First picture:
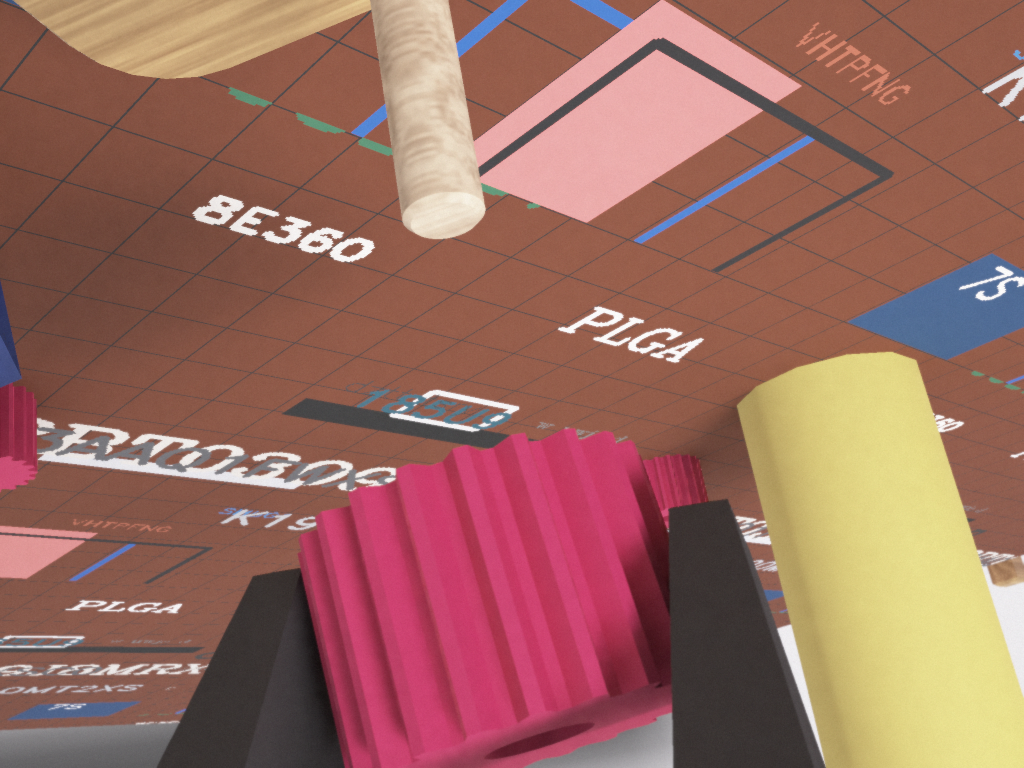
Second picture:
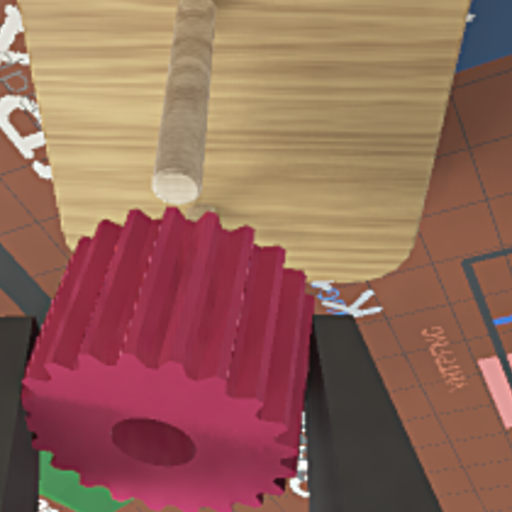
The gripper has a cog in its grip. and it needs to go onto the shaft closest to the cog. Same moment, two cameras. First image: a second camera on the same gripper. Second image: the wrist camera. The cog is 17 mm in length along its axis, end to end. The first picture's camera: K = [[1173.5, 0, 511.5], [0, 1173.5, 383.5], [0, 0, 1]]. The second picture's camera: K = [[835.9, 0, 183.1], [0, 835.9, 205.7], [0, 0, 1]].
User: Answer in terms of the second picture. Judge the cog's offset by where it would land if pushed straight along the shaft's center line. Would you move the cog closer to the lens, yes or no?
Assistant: No
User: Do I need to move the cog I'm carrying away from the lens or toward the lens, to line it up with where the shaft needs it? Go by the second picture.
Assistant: I need to move it away from the lens.
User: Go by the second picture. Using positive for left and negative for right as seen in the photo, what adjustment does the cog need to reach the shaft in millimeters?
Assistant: +2.6 mm
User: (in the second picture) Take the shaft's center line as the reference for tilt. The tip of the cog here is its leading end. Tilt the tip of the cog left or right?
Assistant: Left
